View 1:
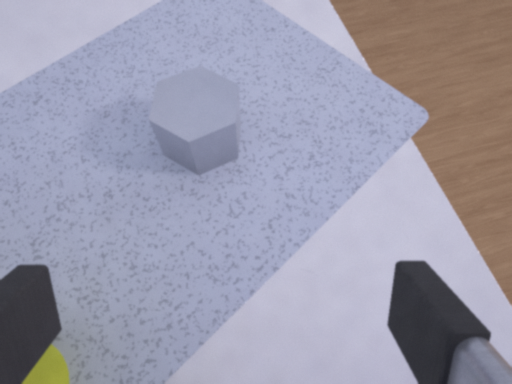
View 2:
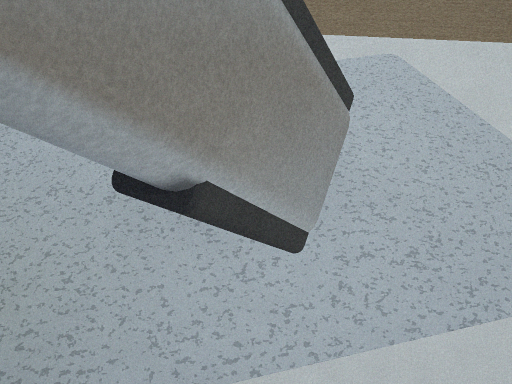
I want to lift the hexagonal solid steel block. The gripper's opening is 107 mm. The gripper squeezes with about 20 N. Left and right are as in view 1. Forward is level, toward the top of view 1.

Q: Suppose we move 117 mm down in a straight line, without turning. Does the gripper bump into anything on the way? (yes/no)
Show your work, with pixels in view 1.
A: Path of the gripper's tip: (223, 296) to (239, 331)
Height above the table: 119 mm to 2 mm
After 111 mm, a finger hits the table at (137, 347).
Answer: yes
